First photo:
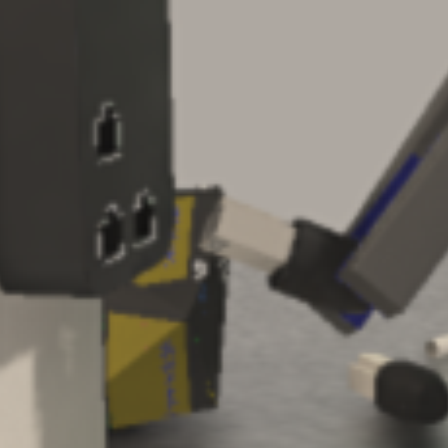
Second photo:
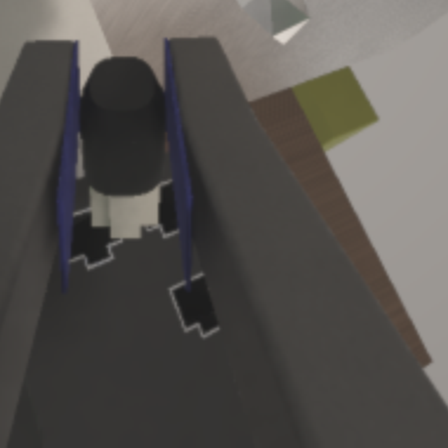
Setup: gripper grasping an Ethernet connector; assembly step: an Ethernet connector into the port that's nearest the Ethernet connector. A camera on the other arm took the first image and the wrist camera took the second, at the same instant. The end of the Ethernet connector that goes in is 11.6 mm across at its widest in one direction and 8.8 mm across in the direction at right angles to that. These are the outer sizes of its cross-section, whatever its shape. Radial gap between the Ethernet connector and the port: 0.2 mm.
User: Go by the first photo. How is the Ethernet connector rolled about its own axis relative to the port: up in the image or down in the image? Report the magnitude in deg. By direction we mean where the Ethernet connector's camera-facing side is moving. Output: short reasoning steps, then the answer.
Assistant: Across its tip, its midline runs from [204, 245] to [218, 203]
Matched to the port, that would run from [202, 245] to [220, 203]
So it's rolled about 28° up in the image
So: 28° up
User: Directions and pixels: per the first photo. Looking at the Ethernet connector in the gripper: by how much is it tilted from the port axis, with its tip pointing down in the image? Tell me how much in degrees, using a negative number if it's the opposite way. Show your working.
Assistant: Tip at [211, 224]
20 mm back along its center line: [306, 261]
If it were straight, that would be at [314, 226]
The difference has a component of 35.5 px down in the image
At about 5.29 px/mm, that's 35.5 / 5.29 = 6.7 mm
Its rear end leans asin(6.7 / 20) = 20° that way, so its tip points up in the image
So: -20
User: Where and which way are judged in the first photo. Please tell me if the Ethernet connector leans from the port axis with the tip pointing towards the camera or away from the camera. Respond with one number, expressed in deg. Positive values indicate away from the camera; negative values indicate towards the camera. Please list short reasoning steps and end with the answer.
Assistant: If it were straight, the Ethernet connector would be seen about 74° from end-on
It's seen about 100° from end-on
Its rear end leans 100 - 74 = 26° away from the camera, so its tip points towards the camera
So: -26
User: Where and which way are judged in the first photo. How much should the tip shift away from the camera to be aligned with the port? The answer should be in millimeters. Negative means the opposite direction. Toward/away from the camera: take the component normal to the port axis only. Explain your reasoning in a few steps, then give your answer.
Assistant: The first photo: tip at [211, 224], port at [144, 223]
The second photo: tip at [124, 209], port at [89, 230]
Let g be the gap along the axis, d the offset away from the first photo's camera, and s the offset downward in the first photo
s ≈ 0.0 mm
In the first photo it looks 12.9 mm out along the axis: 0.95 g + 0.32 d = 12.9
In the second photo it looks 7.2 mm out along the axis: 0.54 g - 0.8 d + 0.26 s = 7.2
Solving: g = 13.5 mm, d = 0.1 mm
So: -0.1
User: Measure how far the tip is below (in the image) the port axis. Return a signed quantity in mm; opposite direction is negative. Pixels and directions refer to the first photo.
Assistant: 0.0
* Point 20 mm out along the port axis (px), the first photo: [244, 225]
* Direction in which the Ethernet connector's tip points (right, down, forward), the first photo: [-0.92, -0.35, -0.15]
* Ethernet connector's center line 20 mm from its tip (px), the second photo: [123, 140]
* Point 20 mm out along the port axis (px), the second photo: [143, 197]
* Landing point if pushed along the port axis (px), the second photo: [89, 230]
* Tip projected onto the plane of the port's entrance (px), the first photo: [144, 223]
